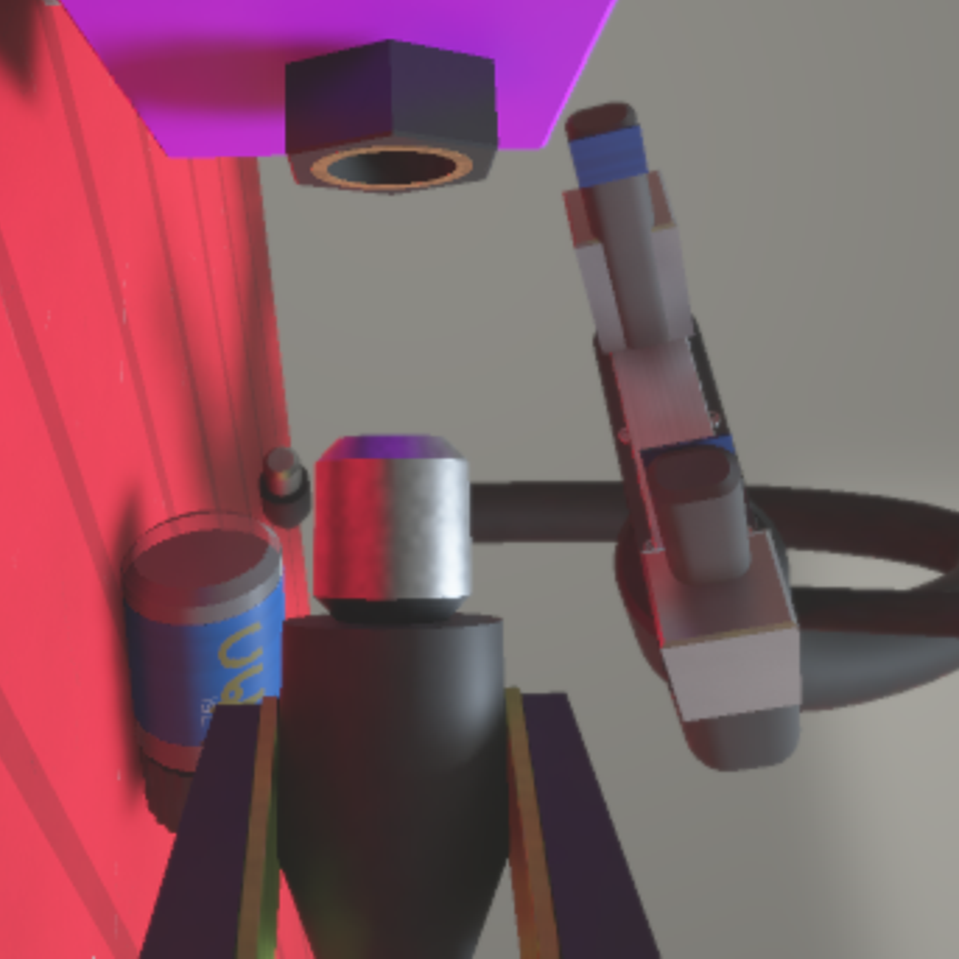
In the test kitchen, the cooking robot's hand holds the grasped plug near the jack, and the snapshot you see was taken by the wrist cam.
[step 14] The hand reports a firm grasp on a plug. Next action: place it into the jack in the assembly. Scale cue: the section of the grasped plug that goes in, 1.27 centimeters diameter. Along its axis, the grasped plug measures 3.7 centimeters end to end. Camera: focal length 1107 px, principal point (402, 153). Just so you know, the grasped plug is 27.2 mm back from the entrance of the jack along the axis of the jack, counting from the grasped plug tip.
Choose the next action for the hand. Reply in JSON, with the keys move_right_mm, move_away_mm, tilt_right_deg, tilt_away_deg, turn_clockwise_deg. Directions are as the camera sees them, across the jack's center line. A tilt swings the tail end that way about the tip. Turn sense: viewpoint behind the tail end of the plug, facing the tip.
{"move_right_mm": 0.7, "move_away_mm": 14.1, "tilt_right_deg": 1, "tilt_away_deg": 3, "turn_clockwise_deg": 0}
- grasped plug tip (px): (391, 438)
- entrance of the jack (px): (391, 168)
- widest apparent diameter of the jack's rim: 130 px
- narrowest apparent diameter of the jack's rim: 34 px
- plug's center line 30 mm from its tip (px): (393, 850)
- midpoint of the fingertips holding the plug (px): (392, 740)
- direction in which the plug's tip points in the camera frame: [-0.01, -0.95, 0.32]
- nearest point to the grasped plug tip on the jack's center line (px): (399, 442)
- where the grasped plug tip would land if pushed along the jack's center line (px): (383, 127)
